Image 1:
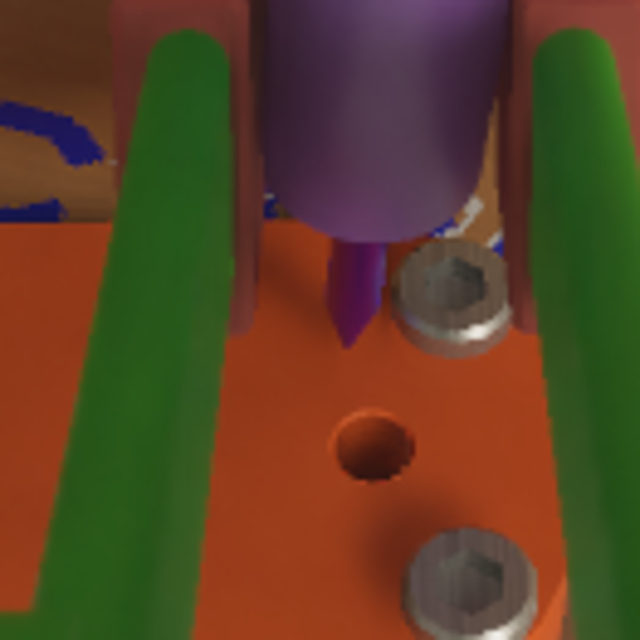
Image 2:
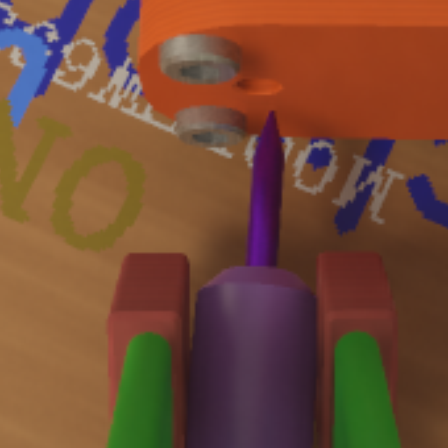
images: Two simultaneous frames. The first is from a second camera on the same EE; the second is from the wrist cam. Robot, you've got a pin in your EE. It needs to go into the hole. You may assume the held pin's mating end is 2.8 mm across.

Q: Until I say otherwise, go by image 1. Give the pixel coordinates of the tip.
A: [346, 345]

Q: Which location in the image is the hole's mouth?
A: [372, 445]

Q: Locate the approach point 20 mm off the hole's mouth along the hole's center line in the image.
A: [382, 204]

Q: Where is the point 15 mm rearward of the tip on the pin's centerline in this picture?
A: [367, 172]

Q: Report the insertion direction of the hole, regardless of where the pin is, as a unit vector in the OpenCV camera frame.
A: [-0.03, 0.70, 0.72]

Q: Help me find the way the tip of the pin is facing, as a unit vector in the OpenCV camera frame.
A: [-0.08, 0.68, 0.73]

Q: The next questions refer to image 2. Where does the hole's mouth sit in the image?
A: [257, 86]

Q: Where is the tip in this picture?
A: [272, 111]

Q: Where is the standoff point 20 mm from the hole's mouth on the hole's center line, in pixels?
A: [252, 320]

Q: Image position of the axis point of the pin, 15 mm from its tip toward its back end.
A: [260, 277]

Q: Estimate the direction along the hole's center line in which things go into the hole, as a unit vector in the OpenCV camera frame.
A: [0.02, -0.96, 0.26]

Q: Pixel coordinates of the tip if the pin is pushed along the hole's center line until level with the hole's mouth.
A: [272, 109]

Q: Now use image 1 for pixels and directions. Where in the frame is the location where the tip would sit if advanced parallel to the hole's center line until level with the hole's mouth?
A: [346, 347]

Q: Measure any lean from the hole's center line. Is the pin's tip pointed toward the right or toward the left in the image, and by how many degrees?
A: Toward the left, 3°

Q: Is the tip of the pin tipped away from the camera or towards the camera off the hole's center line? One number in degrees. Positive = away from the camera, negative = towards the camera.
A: +1

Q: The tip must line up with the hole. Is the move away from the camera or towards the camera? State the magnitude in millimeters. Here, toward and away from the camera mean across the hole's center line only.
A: 5.7 mm towards

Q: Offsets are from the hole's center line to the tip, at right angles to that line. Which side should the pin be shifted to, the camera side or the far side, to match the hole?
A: The camera side, 5.7 mm.

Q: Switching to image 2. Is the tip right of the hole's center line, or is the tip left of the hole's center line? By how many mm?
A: 1.3 mm right
